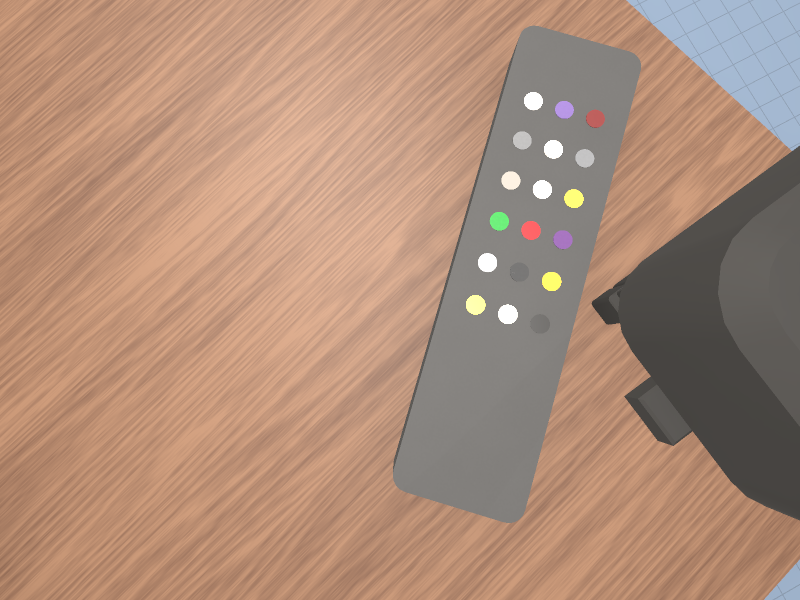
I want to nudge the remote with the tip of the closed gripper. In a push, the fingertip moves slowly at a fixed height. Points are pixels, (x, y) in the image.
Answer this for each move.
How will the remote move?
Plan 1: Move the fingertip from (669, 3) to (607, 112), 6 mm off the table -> It slides along with almost no turn.
